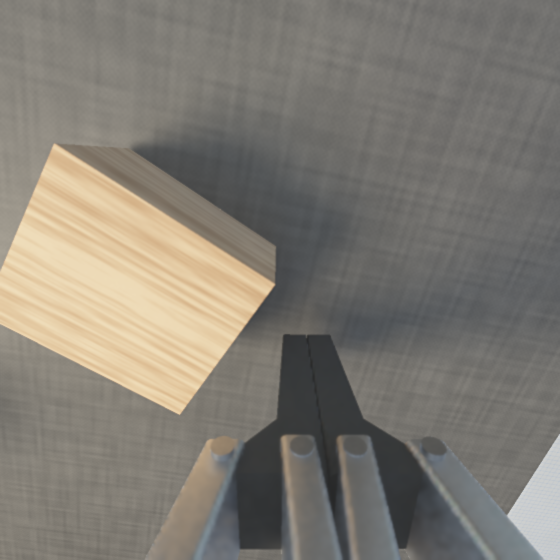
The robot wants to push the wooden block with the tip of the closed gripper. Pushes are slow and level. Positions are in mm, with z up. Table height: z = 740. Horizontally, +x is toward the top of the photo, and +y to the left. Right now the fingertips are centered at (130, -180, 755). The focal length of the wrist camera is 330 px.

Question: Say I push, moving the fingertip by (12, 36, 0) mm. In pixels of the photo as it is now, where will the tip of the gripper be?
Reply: (197, 330)

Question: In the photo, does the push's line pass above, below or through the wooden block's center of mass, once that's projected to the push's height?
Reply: Below it

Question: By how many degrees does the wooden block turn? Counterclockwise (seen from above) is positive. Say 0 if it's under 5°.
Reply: -15

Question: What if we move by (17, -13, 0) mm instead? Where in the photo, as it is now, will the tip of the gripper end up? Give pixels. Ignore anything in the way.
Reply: (346, 317)
